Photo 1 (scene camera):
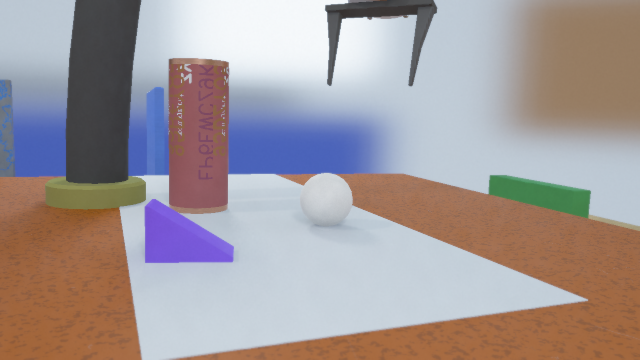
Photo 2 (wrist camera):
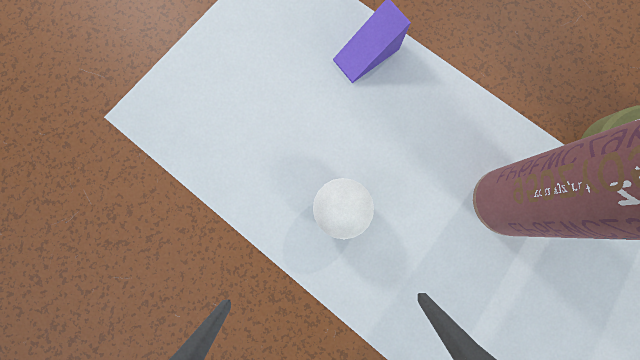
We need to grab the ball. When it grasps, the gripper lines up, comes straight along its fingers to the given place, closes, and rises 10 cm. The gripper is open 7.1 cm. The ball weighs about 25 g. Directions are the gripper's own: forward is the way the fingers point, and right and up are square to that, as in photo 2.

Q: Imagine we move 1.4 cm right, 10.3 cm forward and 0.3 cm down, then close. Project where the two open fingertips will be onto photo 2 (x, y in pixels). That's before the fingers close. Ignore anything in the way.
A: (292, 235) and (390, 232)

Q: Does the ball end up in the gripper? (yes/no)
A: no
